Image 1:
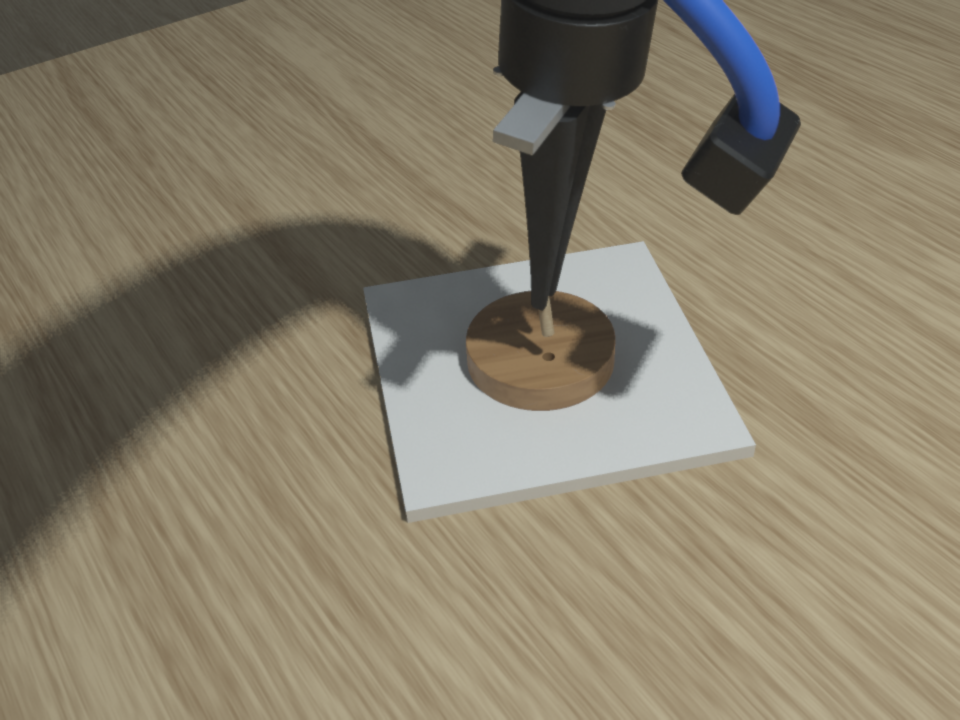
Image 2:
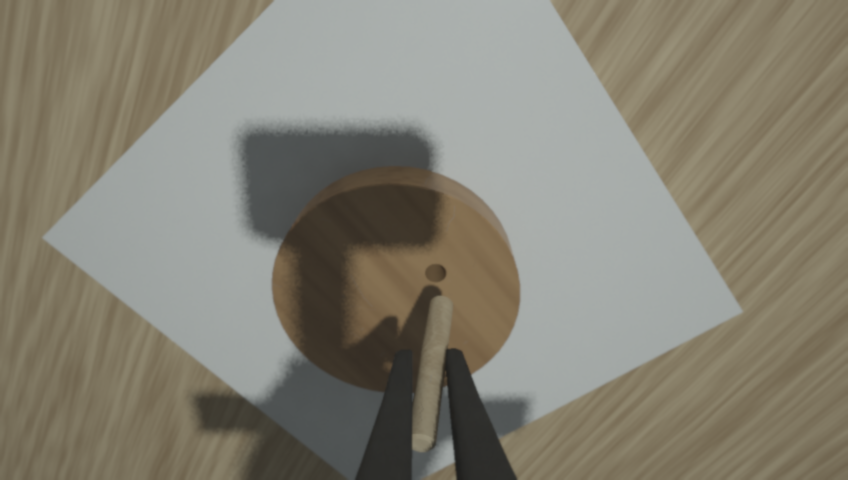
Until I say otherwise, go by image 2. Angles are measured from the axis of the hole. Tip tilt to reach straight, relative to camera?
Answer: 11° away from the camera.

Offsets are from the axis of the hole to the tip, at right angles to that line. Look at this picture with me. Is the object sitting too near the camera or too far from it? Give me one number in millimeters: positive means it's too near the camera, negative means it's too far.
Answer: +1 mm

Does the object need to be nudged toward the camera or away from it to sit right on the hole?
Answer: Away from it

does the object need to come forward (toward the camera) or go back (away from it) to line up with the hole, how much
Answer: back, 1 mm

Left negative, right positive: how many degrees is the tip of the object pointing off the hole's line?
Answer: 6°

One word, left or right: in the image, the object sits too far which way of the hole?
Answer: right

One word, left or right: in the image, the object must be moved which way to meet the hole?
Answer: left
